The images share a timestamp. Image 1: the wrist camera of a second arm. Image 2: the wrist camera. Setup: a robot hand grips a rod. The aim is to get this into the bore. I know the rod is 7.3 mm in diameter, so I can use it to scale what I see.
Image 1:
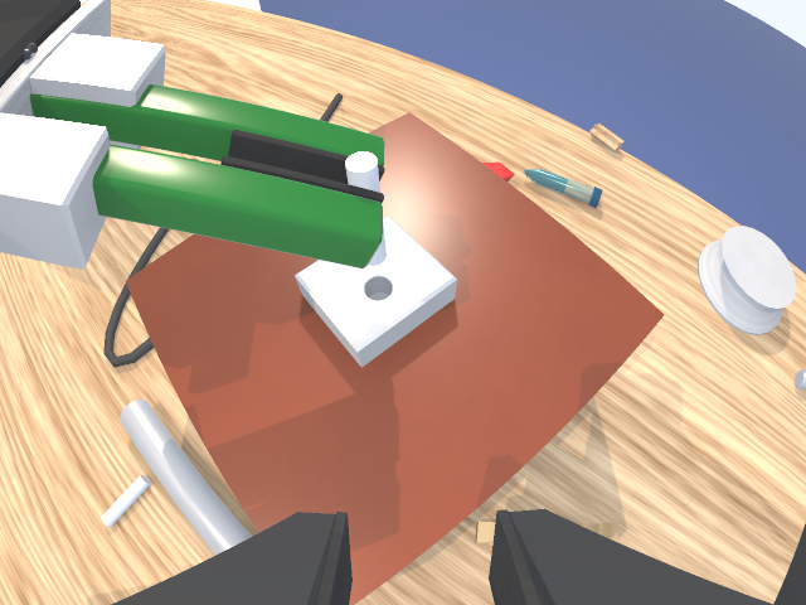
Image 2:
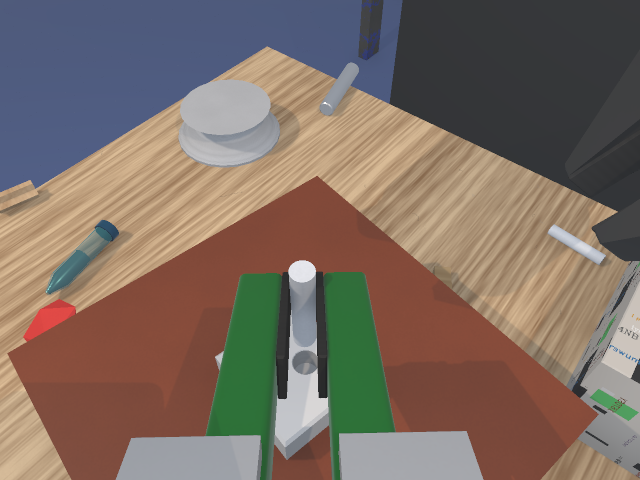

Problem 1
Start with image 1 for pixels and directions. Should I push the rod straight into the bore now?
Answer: Yes. It's lined up and straight, so push it straight in.
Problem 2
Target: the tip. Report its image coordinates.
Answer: [373, 255]
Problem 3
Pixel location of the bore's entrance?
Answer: [378, 288]
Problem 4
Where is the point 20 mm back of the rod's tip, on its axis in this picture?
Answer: [367, 208]
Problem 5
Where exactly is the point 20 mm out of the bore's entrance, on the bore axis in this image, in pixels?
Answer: [373, 250]
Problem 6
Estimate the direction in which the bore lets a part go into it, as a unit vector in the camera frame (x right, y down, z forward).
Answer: [0.03, 0.51, 0.86]
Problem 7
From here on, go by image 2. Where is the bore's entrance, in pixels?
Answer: [305, 361]
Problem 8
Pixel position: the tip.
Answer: [304, 336]
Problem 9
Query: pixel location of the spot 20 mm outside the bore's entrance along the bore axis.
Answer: [304, 332]
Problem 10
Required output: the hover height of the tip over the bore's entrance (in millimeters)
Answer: 17.5
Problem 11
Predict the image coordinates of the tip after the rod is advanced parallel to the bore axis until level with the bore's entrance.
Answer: [305, 362]
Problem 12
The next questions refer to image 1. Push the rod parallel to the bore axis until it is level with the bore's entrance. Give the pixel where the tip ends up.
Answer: [378, 287]
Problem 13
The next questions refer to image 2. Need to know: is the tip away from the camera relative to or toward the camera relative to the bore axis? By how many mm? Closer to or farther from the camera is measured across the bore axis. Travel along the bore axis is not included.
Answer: 0.1 mm toward
